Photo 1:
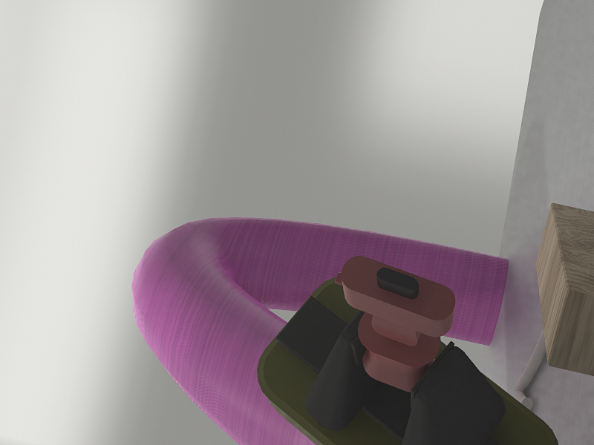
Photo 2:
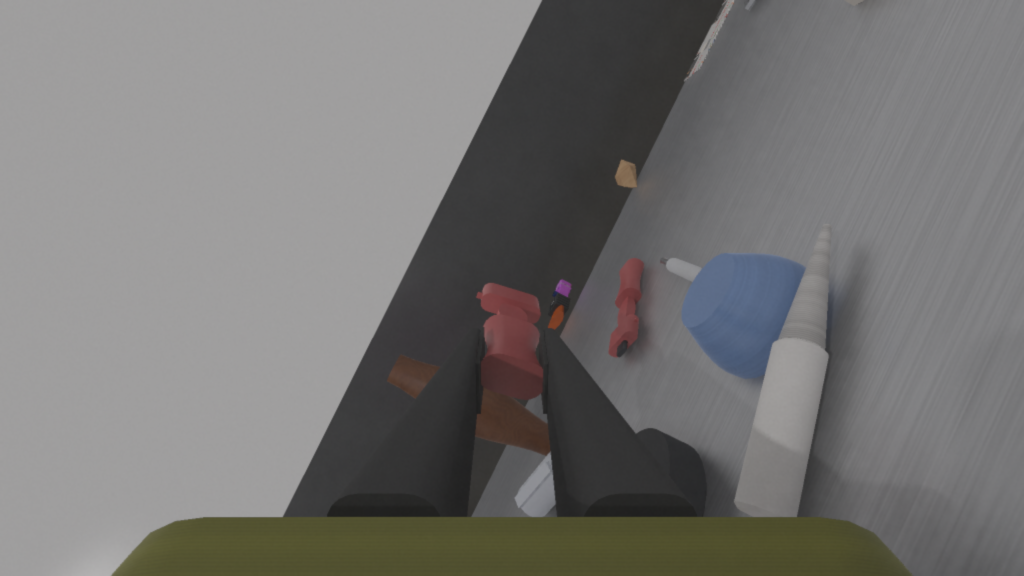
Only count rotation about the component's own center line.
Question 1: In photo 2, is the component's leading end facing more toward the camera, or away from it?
Away
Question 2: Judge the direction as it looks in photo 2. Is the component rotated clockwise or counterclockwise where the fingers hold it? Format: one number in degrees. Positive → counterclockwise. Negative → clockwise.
-18
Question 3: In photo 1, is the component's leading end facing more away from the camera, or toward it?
Toward
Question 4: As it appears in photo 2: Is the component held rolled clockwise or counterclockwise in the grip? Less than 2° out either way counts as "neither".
Clockwise
